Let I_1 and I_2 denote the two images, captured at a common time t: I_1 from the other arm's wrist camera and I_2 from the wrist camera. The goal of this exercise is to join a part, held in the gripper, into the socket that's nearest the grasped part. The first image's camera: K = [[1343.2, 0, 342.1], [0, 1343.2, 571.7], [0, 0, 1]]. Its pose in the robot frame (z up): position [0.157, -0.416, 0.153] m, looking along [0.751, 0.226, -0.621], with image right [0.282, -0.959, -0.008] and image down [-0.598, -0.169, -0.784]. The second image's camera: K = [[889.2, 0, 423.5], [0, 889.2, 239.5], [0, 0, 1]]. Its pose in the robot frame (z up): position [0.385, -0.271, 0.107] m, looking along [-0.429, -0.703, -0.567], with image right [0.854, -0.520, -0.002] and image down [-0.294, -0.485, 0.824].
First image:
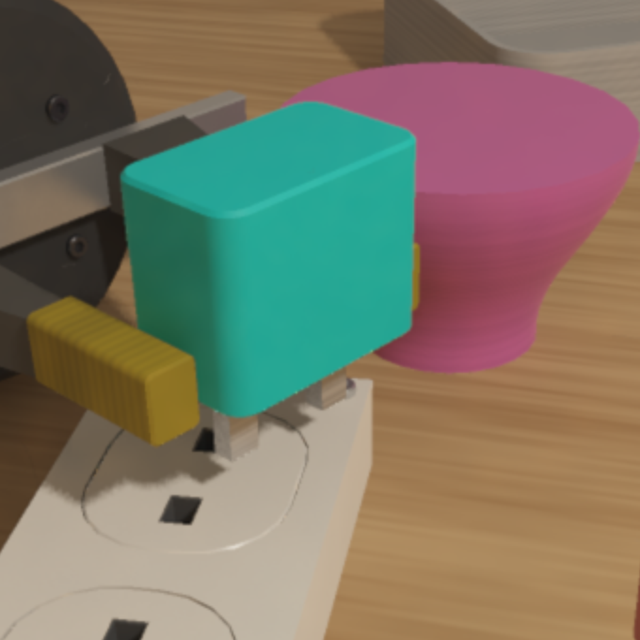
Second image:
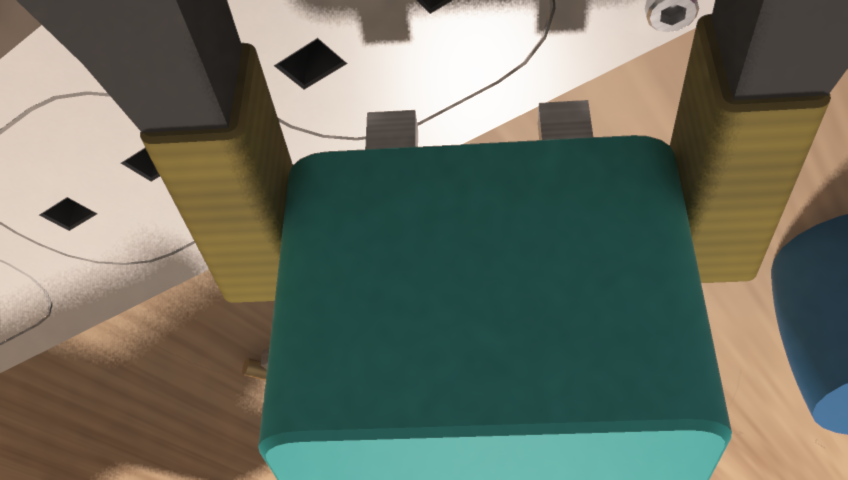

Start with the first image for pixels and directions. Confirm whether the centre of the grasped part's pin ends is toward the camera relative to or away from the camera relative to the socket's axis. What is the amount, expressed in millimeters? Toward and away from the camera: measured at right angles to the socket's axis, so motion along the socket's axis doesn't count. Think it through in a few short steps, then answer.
The first image: tip at (283, 426), socket at (197, 473)
The second image: tip at (477, 114), socket at (372, 26)
Let g be the gap along the axis, d the offset away from the first image's camera, and s the offset to the right in the first image
s ≈ 15.6 mm
In the first image it looks 6.9 mm out along the axis: 0.83 g + 0.56 d - 0.02 s = 6.9
In the second image it looks 10.2 mm out along the axis: 0.67 g - 0.63 d + 0.39 s = 10.2
Solving: g = 7.6 mm, d = 1.6 mm
=> 1.6 mm away
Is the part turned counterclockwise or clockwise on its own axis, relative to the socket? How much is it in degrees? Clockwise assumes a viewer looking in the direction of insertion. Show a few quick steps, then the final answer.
Across its tip, its midline runs from (224, 460) to (338, 395)
Matched to the socket, that would run from (266, 471) to (299, 385)
So it's rolled about 33° clockwise
=> 33 deg clockwise
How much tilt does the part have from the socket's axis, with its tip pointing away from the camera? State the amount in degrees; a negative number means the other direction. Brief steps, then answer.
If it were straight, the part would be seen about 58° from end-on
It's seen about 58° from end-on
Its tail end leans 58 - 58 = 0°
=> 0
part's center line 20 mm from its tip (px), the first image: (279, 324)
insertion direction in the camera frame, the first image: [0.01, 0.78, 0.62]
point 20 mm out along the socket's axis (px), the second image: (367, 145)
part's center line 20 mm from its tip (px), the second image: (482, 240)
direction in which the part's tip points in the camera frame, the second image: [0.00, -0.82, 0.57]
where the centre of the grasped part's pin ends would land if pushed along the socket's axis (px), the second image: (475, 71)
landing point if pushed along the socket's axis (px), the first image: (284, 463)
